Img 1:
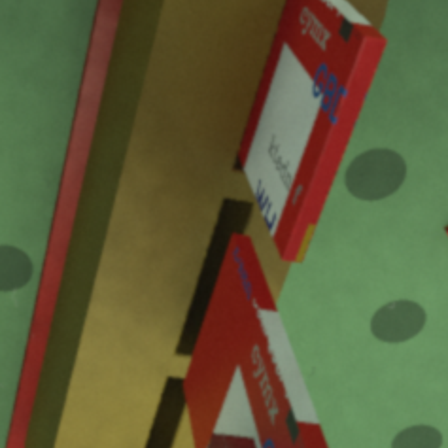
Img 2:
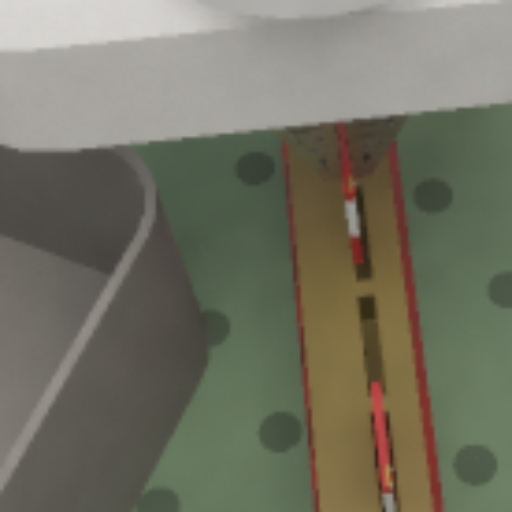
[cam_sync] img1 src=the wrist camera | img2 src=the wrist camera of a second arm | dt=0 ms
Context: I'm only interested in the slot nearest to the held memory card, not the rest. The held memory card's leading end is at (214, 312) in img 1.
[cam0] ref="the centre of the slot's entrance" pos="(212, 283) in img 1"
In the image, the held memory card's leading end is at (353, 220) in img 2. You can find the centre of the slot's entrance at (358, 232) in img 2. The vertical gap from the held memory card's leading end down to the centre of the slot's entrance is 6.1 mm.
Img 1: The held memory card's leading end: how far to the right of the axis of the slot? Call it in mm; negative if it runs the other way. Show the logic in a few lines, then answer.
Leading end at (214, 312), slot at (212, 283)
Gap along the axis ≈ 6.1 mm
Pushed straight in, it lands at (206, 281)
Its miss has a component of 5.5 px to the left
Scale that way ≈ 7.66 px/mm
Offset = 5.5 / 7.66 = 0.7 mm
Answer: -0.7
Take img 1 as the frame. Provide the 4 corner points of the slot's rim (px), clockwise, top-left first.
(224, 199), (254, 203), (201, 358), (174, 354)
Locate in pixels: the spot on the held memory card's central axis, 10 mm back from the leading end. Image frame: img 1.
(229, 371)
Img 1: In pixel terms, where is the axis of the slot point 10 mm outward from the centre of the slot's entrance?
(226, 336)
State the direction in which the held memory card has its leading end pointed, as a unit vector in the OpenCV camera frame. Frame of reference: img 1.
[0.00, -0.44, 0.90]
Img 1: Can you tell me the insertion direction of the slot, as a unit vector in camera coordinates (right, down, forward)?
[0.00, -0.44, 0.90]
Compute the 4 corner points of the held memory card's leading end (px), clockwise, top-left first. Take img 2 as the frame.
(344, 177), (353, 176), (363, 263), (354, 265)
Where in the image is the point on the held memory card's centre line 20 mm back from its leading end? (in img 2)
(347, 175)
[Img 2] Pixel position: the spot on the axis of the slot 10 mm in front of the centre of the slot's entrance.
(356, 211)
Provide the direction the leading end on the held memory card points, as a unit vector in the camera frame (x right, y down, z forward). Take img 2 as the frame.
[0.00, 0.44, 0.90]
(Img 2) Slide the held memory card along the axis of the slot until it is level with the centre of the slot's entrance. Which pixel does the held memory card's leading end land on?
(355, 232)
